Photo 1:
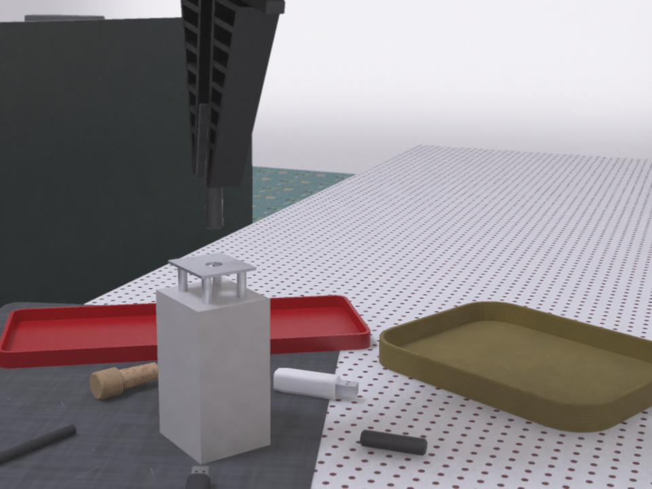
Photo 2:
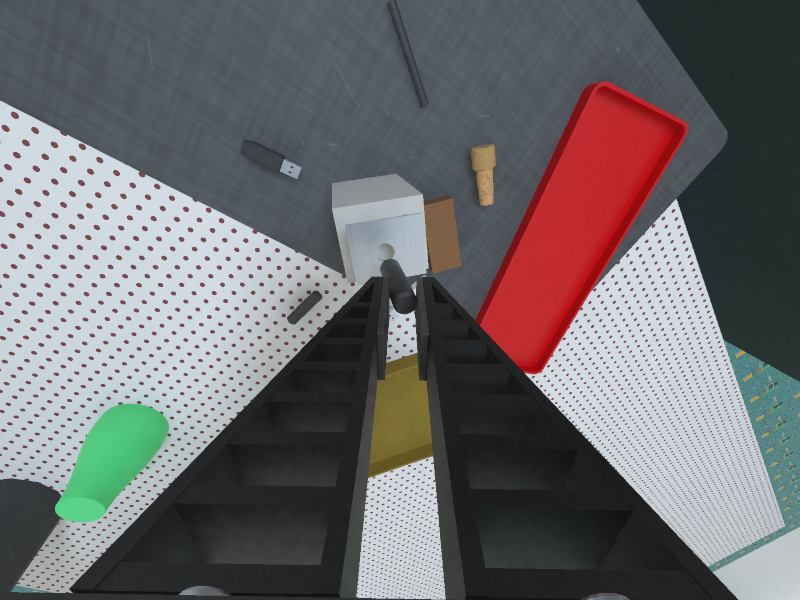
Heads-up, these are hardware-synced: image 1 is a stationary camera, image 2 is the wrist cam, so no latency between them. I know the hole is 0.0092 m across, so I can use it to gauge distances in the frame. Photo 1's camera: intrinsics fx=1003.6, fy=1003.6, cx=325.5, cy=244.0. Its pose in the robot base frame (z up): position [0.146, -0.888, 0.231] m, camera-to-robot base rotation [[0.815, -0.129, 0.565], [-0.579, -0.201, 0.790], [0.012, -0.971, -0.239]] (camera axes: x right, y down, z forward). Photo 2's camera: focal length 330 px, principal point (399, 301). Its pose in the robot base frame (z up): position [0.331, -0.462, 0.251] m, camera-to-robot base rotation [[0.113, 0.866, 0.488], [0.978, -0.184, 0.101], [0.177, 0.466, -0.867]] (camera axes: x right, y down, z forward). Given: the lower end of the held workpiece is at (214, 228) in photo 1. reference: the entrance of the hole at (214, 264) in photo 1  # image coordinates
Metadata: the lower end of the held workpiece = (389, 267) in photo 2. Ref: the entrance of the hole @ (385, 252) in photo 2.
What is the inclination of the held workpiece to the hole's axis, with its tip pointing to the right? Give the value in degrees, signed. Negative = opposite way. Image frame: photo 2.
-1
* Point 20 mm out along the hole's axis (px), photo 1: (213, 226)
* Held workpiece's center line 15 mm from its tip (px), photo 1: (213, 199)
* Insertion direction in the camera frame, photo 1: [-0.01, 0.97, 0.24]
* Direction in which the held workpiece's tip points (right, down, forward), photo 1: [-0.01, 0.97, 0.23]
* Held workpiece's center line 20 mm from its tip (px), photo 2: (398, 286)
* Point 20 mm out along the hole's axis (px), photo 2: (391, 267)
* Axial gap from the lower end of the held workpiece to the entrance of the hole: 19 mm
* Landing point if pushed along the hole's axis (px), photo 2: (383, 252)
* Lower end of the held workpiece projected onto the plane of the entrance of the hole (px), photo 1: (214, 264)
